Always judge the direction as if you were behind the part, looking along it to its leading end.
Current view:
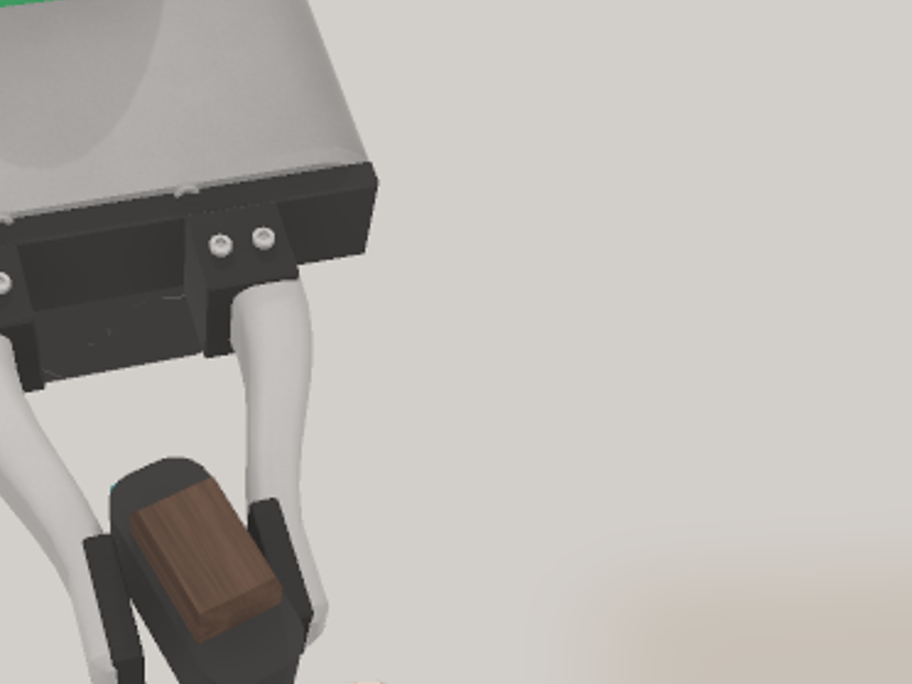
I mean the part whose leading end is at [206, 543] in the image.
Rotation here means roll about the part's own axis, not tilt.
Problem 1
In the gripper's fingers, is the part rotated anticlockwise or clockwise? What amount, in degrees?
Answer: 14 deg clockwise
